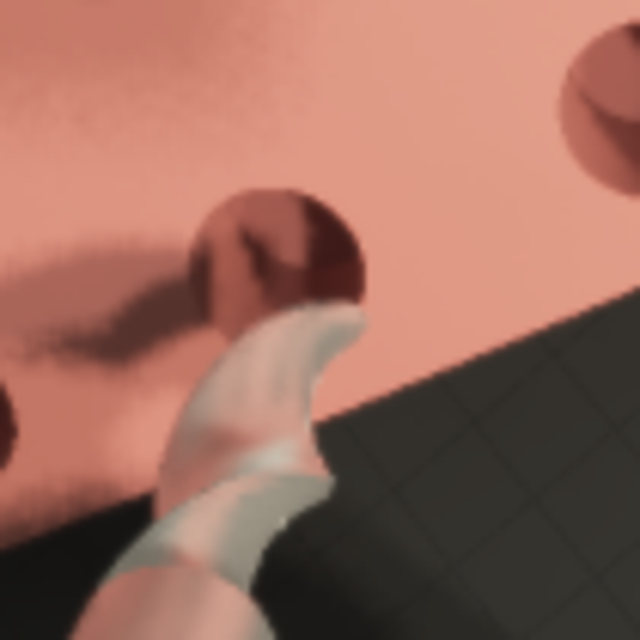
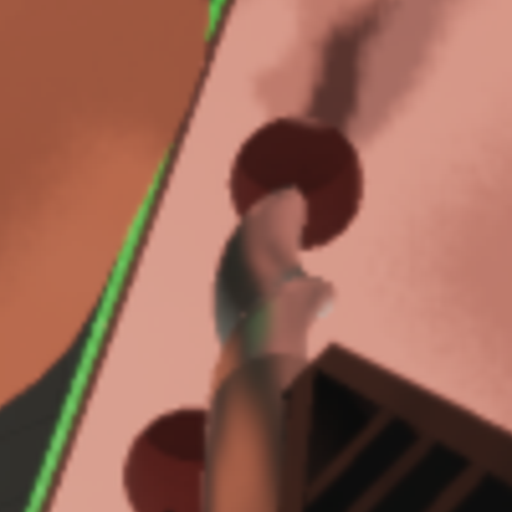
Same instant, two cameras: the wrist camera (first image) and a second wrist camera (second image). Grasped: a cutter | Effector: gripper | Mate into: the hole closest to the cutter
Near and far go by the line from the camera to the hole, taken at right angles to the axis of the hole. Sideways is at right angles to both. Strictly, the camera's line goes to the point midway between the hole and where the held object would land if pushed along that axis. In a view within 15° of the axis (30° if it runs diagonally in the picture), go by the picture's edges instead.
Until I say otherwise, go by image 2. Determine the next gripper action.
Shift the cutter 2.7 mm right and 1.8 mm towards the camera. Then guide it straight in.
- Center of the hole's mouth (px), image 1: (276, 273)
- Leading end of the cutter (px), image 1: (297, 338)
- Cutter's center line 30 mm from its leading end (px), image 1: (224, 531)
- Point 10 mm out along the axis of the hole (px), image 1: (255, 322)
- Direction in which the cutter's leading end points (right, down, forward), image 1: [0.02, -0.22, 0.97]
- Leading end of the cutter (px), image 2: (272, 240)
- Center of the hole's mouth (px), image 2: (296, 183)
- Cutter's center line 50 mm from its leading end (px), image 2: (280, 458)
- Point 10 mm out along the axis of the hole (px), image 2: (299, 213)
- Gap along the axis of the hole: 11.7 mm
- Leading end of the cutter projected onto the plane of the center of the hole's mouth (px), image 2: (270, 204)
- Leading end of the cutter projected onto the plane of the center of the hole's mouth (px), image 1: (319, 279)
